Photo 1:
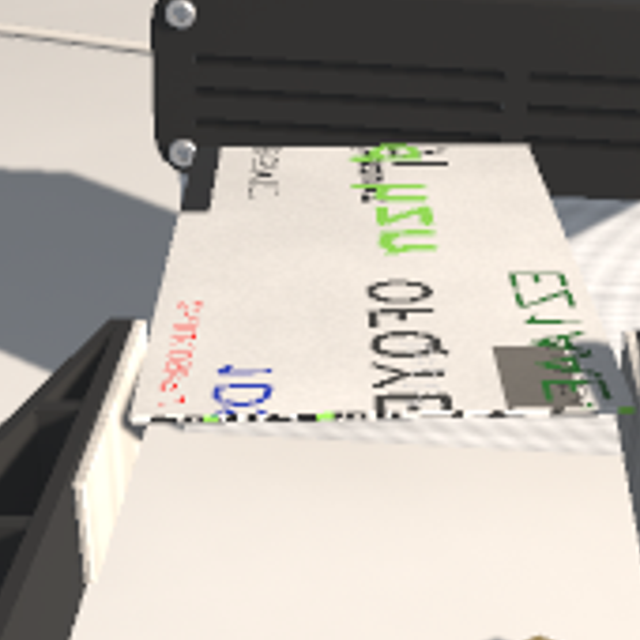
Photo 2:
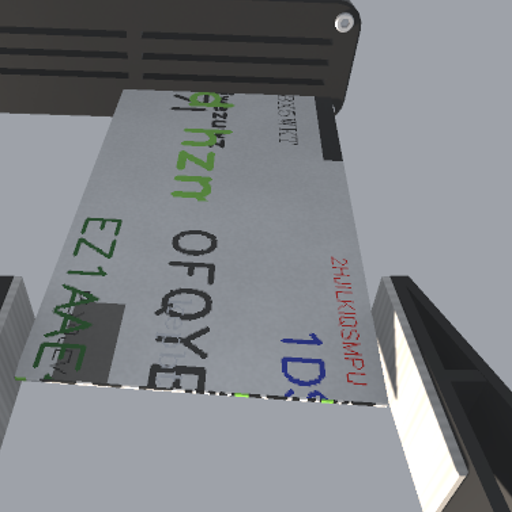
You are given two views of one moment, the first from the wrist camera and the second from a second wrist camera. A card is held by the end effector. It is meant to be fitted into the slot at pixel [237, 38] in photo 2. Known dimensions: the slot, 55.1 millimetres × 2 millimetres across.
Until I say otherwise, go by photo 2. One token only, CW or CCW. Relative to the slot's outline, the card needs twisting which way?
CW

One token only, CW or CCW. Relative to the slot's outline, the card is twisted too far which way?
CCW

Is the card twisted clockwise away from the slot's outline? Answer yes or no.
No

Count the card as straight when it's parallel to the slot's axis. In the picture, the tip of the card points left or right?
right

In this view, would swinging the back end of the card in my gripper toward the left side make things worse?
Yes

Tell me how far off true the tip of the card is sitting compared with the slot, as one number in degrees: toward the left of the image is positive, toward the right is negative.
-5°

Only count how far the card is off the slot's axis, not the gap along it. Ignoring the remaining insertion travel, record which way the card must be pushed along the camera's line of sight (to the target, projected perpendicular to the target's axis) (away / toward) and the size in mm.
Toward, 6.2 mm

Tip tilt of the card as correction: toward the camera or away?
As correction, the tip should be tilted 4° away from the camera.

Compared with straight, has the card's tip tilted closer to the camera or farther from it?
Closer to the camera.

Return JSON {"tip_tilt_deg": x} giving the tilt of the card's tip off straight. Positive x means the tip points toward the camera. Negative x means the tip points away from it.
{"tip_tilt_deg": 4}

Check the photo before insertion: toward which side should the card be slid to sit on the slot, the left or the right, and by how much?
The right, 4.9 mm

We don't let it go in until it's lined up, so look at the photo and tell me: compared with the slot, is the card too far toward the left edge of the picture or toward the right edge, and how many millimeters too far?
Toward the left edge, 4.9 mm
